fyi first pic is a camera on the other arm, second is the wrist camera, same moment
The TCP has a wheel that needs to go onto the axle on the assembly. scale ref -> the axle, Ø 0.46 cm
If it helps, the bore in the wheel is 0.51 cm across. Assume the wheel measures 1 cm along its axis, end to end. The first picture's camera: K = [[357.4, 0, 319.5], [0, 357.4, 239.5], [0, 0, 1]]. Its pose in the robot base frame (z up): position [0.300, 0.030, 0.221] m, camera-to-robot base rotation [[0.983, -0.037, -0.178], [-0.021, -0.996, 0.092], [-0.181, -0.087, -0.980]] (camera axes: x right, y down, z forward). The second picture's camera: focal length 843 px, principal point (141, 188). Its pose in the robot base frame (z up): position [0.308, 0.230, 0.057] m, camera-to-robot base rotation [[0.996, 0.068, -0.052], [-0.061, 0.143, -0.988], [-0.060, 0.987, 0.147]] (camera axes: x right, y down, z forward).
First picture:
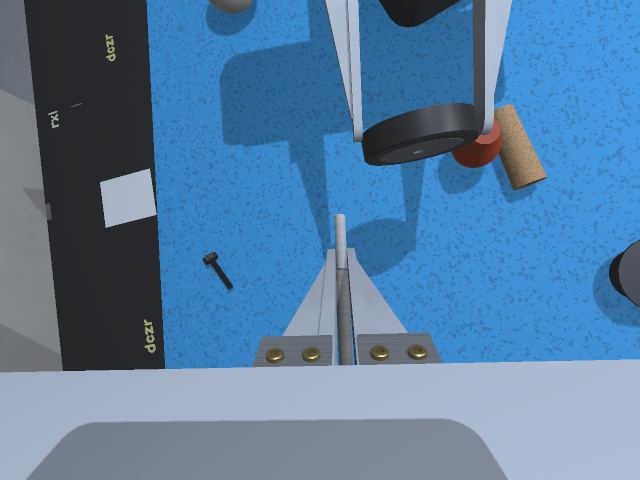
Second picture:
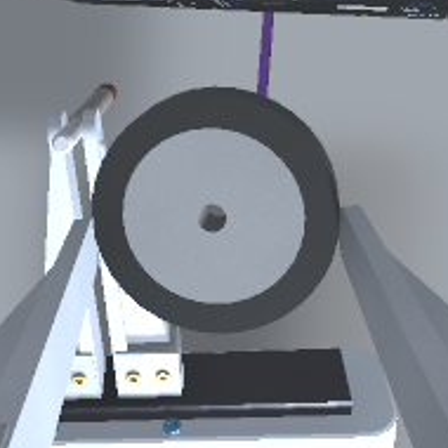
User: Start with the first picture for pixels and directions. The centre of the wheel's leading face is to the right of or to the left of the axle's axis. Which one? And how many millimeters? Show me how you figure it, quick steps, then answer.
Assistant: Leading end at (420, 151), axle at (339, 214)
Gap along the axis ≈ 22.2 mm
Pushed straight on, it lands at (422, 208)
Its miss has a component of 83.0 px to the right
Scale that way ≈ 2.53 px/mm
Offset = 83.0 / 2.53 = 32.8 mm
=> right, 32.8 mm
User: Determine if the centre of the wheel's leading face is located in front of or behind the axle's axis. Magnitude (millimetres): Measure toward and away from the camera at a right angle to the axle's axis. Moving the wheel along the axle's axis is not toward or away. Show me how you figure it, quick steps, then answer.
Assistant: The first picture: leading end at (420, 151), axle at (339, 214)
The second picture: leading end at (218, 202), axle at (61, 144)
Let g be the gap along the axis, d the offset away from the first picture's camera, and s the offset to the right in the first picture
s ≈ 32.9 mm
In the first picture it looks 22.8 mm out along the axis: 1.0 g - 0.07 d + 0.01 s = 22.8
In the second picture it looks -11.0 mm out along the axis: 0.24 g - 0.75 d - 0.61 s = -11.0
Solving: g = 22.1 mm, d = -5.0 mm
=> in front, 5.0 mm
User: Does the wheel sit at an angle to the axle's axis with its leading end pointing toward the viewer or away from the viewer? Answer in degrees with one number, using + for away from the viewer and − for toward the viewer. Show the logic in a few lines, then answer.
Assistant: Leading end at (420, 151)
10 mm back along its center line: (415, 125)
If it were straight, that would be at (419, 125)
The difference has a component of 0.3 px toward the viewer
At about 0.84 px/mm, that's 0.3 / 0.84 = 0.4 mm
Its tail end leans asin(0.4 / 10) = 2° that way, so its leading end points away from the viewer
=> 2
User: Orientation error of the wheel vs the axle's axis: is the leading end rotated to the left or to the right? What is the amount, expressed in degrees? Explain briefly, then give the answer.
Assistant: Leading end at (420, 151)
10 mm back along its center line: (415, 125)
If it were straight, that would be at (419, 125)
The difference has a component of 3.6 px to the left
At about 2.67 px/mm, that's 3.6 / 2.67 = 1.3 mm
Its tail end leans asin(1.3 / 10) = 7° that way, so its leading end points to the right
=> right, 7°
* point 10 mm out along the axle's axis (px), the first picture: (338, 190)
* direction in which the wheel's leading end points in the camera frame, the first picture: [0.18, 0.98, 0.01]
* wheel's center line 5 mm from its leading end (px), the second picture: (215, 210)
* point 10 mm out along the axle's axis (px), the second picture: (53, 153)
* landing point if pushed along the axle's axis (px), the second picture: (216, 176)
